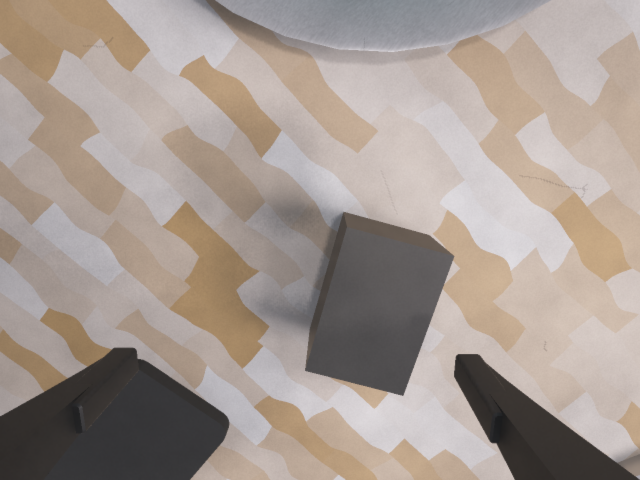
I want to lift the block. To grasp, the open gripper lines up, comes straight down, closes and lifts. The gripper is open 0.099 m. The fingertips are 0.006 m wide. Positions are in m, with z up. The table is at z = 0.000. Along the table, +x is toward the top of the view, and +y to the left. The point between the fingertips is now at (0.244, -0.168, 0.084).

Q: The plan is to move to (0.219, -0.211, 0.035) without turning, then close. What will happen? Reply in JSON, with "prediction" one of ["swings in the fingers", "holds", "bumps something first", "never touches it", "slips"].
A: {"prediction": "holds"}
